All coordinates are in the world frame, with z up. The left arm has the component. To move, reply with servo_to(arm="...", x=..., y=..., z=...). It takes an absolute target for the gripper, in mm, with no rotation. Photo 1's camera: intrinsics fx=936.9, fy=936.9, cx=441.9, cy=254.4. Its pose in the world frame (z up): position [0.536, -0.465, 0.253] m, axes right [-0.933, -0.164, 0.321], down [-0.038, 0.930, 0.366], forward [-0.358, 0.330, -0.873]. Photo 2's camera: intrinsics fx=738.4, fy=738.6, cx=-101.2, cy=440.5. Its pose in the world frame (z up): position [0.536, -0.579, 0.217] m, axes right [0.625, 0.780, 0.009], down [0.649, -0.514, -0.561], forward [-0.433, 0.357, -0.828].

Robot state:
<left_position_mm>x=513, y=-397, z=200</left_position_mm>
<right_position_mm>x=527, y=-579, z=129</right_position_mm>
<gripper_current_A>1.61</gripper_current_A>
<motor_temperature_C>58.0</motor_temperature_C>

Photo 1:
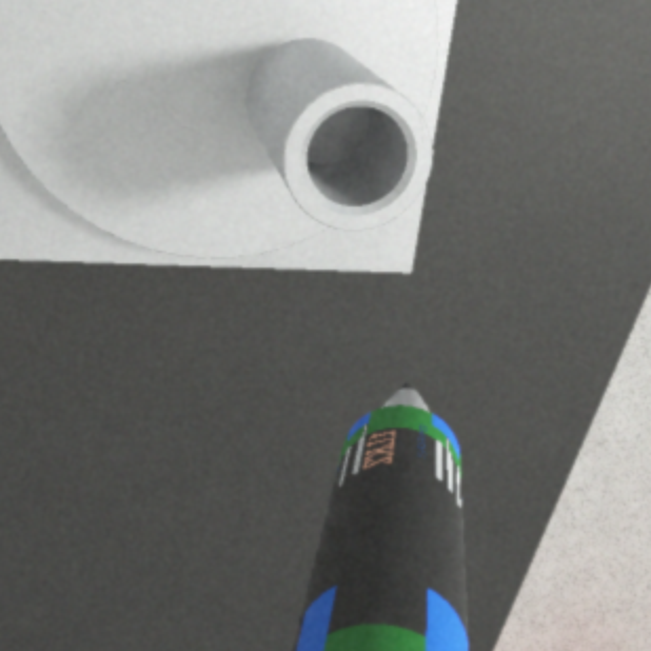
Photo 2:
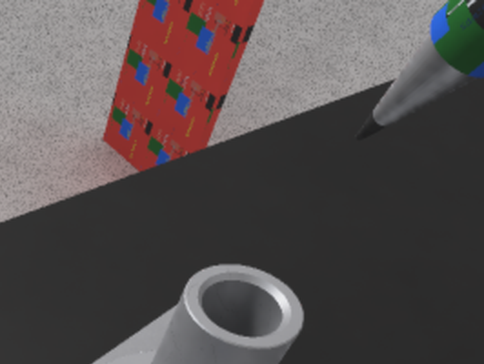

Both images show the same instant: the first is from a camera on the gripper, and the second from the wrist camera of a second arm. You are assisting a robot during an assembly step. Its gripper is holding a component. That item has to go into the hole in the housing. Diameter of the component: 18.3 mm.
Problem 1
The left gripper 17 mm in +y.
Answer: servo_to(arm="left", x=513, y=-380, z=200)
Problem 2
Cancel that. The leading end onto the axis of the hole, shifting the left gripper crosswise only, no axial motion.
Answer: servo_to(arm="left", x=519, y=-431, z=200)
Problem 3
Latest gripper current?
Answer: 1.61 A
